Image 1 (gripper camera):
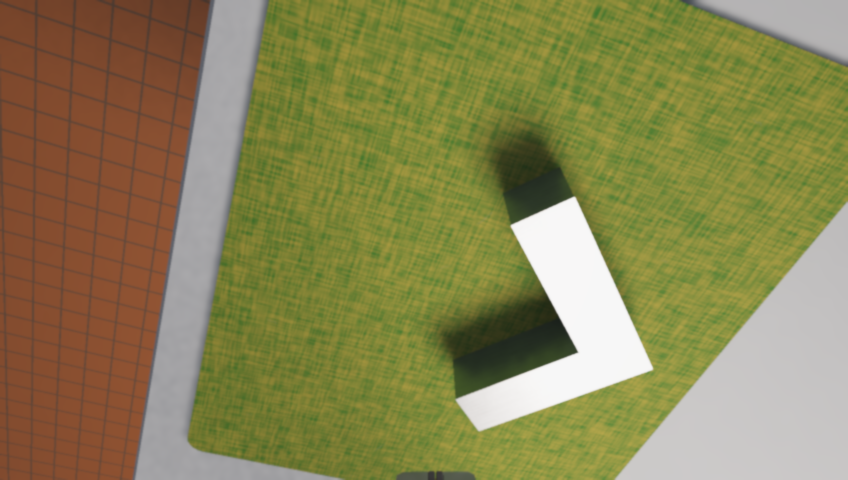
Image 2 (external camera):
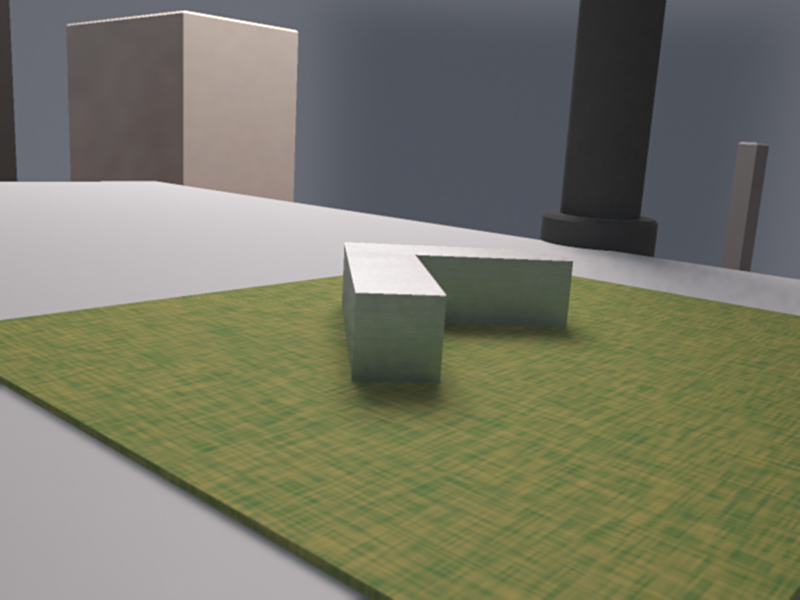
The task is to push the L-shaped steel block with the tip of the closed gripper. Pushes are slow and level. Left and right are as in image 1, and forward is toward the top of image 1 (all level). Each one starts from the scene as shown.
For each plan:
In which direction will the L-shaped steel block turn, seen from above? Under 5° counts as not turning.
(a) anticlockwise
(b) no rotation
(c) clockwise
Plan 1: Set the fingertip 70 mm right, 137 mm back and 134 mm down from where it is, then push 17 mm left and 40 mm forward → c
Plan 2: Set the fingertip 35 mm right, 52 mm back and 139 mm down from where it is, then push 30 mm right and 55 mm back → a
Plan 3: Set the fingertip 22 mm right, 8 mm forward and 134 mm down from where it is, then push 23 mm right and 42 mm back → b
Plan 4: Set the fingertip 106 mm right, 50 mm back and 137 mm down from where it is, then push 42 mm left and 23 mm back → b
